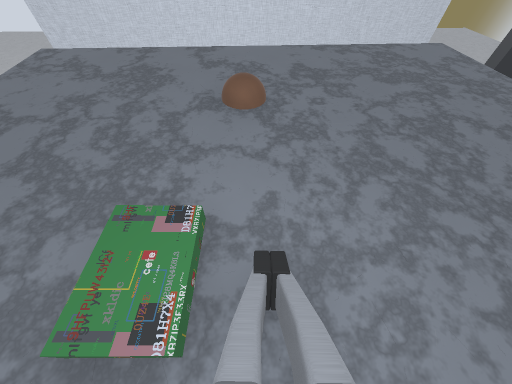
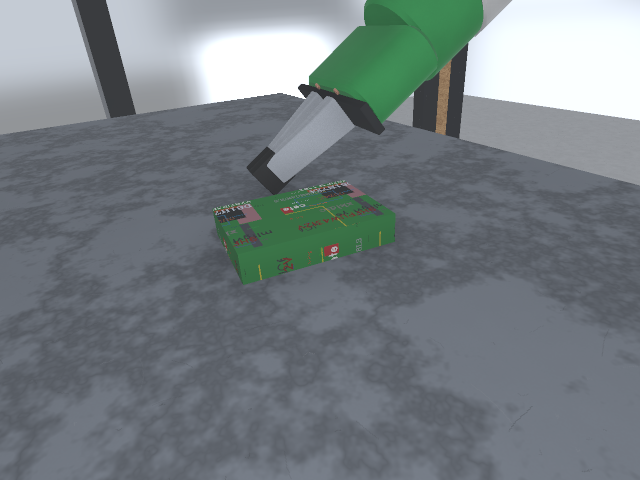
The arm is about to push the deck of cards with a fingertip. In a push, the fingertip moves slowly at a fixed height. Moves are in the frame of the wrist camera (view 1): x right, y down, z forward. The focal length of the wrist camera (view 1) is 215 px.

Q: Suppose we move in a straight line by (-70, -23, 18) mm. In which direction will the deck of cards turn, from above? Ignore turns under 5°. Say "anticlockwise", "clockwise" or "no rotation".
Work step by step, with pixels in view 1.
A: The push goes from (268, 267) to (172, 227).
In view 1, it goes mostly left.
The center of mass is at (144, 269).
The push's line passes above the center of mass.
Pushing left, above the center of mass, turns it counterclockwise.
Answer: anticlockwise

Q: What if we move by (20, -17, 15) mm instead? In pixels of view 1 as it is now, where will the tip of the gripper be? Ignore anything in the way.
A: (296, 237)
